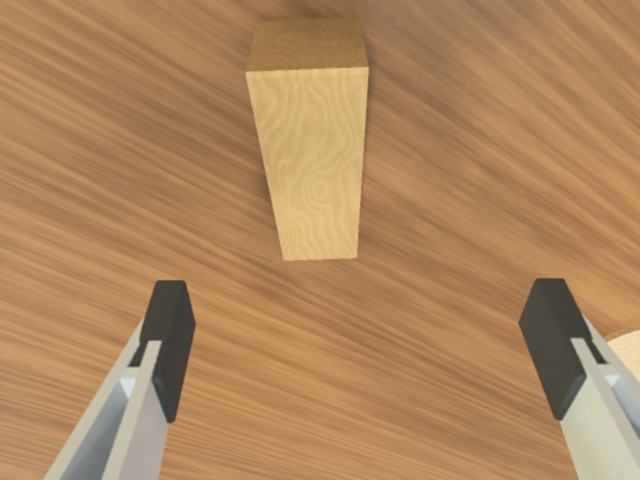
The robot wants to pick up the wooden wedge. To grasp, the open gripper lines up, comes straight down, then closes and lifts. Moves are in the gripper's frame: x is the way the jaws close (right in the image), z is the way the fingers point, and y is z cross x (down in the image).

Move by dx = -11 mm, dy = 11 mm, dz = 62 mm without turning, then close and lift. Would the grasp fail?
Yes.
